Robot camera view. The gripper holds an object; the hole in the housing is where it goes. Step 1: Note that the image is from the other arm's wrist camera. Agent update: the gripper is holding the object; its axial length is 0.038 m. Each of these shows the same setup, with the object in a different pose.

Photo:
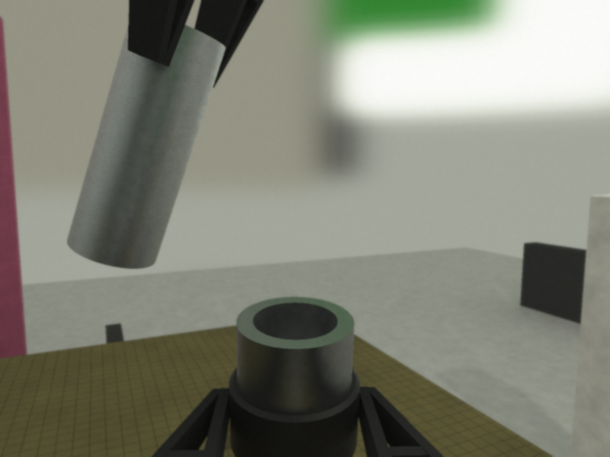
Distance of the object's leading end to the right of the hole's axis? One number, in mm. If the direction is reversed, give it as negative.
-30
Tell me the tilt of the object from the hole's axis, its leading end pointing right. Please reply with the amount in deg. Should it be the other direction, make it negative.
-20

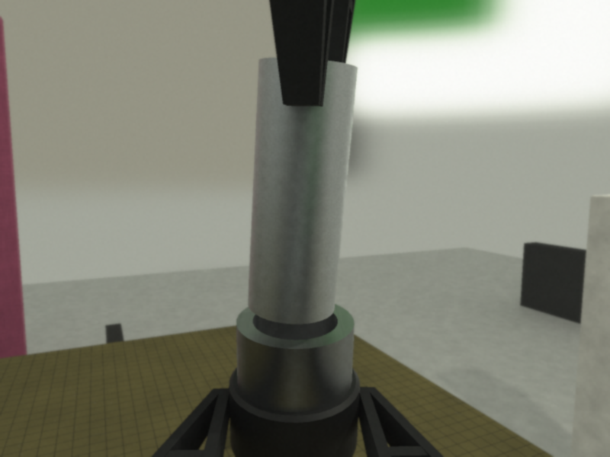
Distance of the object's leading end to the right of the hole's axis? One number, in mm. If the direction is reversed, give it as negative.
-1
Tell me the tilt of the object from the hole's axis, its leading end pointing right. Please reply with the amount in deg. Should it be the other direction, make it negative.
-3
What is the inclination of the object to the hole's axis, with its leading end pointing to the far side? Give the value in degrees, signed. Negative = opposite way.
1

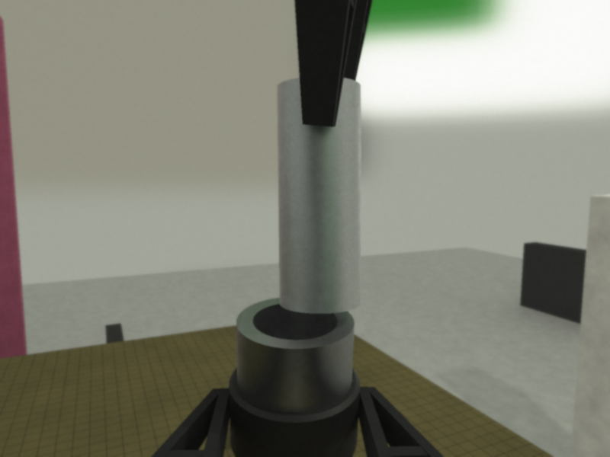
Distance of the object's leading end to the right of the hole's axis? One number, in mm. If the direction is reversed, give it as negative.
4
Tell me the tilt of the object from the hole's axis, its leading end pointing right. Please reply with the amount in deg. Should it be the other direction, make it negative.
2
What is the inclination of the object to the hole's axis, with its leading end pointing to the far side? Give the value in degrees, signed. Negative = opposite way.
-10

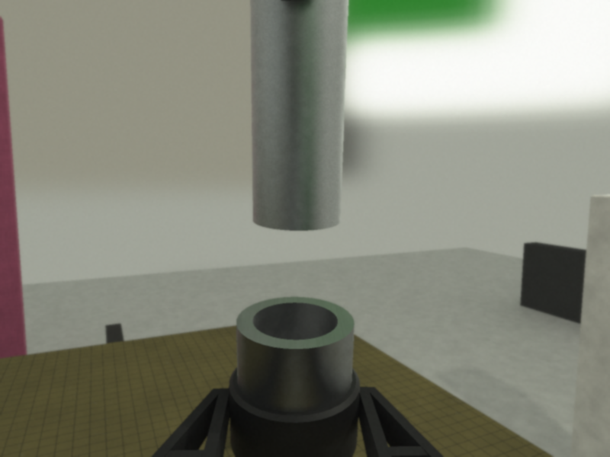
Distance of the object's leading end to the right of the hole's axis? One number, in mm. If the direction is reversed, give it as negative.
0
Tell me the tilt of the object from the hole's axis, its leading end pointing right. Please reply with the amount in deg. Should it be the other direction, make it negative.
0
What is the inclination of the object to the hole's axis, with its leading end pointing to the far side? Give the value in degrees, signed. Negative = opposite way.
0

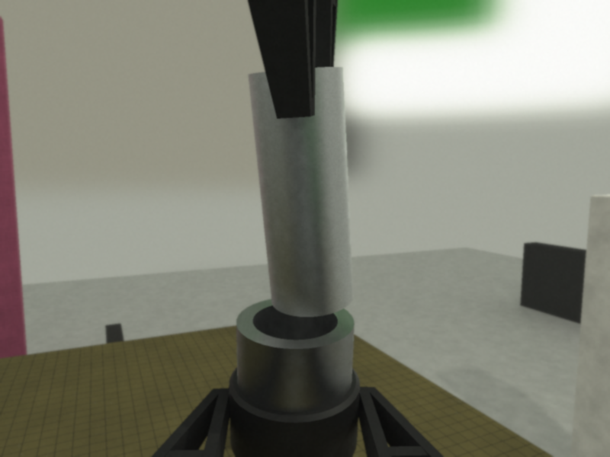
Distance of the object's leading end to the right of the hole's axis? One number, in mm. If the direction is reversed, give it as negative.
3
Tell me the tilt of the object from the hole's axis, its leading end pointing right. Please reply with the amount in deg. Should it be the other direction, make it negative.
5
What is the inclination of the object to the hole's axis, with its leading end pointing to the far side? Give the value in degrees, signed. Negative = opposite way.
3

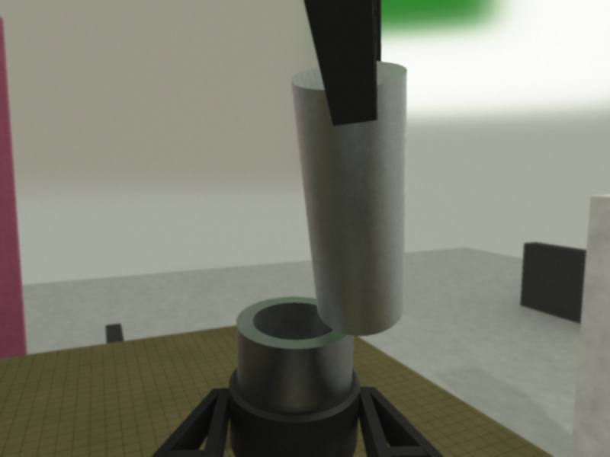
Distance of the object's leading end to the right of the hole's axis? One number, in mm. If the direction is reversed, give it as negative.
11
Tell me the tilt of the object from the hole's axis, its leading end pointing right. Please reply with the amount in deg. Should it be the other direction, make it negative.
6
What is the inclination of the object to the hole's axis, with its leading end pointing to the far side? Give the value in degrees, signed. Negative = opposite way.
18

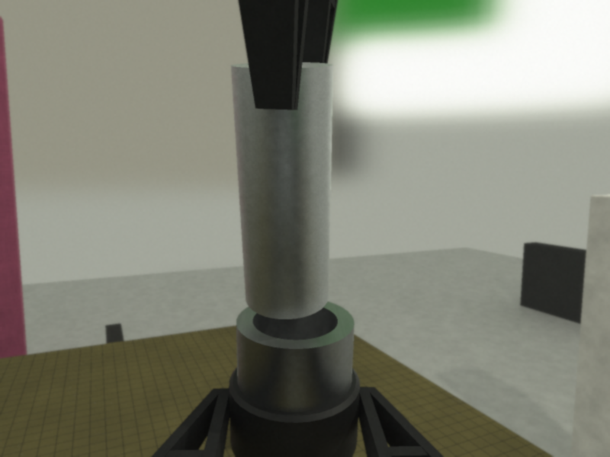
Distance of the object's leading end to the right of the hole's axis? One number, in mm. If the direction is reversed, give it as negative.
-1
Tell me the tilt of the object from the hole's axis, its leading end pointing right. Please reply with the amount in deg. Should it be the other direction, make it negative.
1
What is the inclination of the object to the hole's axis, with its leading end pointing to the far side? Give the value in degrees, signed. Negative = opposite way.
9

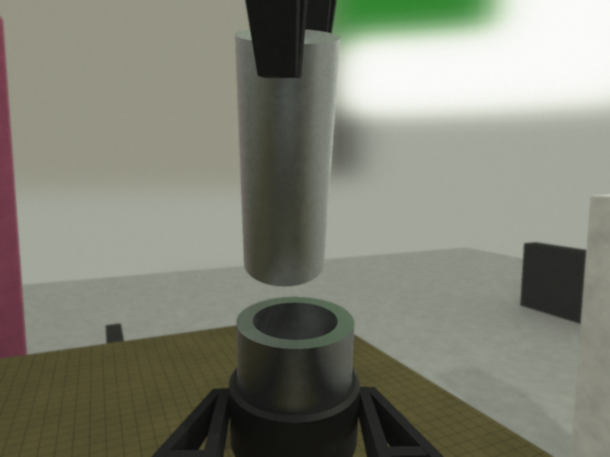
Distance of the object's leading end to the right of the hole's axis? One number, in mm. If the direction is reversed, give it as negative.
-2
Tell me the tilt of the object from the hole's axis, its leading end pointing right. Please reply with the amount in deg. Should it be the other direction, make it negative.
-1
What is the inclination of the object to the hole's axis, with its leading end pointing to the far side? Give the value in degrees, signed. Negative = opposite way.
17
